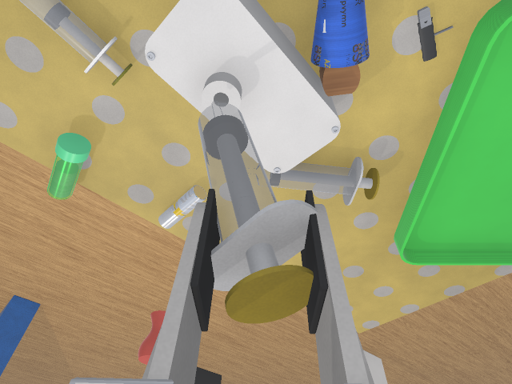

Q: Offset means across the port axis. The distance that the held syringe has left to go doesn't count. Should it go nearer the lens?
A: No

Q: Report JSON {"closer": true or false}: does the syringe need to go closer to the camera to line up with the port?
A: {"closer": false}

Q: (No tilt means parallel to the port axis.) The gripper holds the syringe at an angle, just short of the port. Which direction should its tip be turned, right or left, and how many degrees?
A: Right, 14 degrees

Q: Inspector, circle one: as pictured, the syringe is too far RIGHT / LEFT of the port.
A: Left
